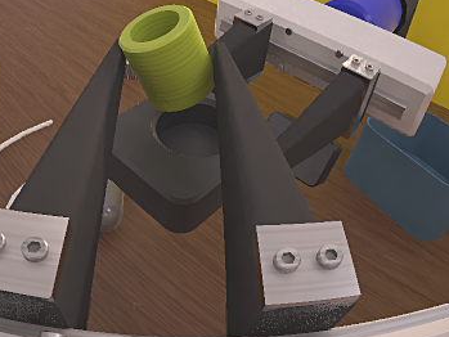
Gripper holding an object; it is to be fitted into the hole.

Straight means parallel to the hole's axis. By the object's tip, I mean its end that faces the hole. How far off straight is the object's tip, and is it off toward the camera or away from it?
3°, away from the camera

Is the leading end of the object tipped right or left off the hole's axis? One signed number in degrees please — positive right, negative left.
22

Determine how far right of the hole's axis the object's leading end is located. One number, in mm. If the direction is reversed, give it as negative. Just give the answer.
-7

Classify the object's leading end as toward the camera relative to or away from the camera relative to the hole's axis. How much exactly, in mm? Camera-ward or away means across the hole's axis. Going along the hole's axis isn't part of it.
Away, 6 mm

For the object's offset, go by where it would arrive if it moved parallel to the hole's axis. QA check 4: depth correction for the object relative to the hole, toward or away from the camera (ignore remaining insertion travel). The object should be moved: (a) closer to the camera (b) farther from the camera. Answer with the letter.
a
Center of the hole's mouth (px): (195, 124)
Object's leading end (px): (182, 85)
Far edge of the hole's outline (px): (197, 99)
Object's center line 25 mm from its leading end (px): (158, 33)
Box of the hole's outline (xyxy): [155, 99, 235, 153]
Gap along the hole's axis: 15 mm
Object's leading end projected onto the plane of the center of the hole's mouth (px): (180, 113)
